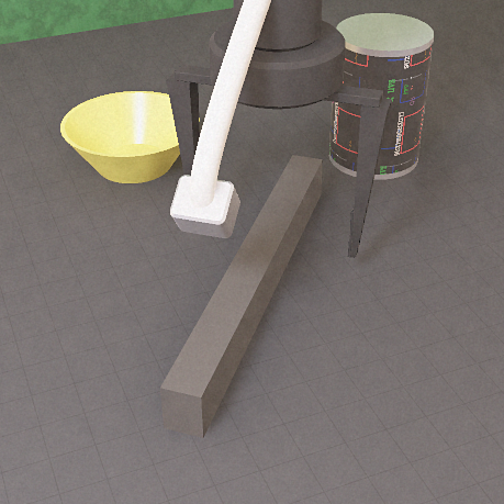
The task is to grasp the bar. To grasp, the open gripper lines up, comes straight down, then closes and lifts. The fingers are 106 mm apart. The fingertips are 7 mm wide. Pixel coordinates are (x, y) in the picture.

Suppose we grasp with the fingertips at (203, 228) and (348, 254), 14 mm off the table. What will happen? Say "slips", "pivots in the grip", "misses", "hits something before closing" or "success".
success
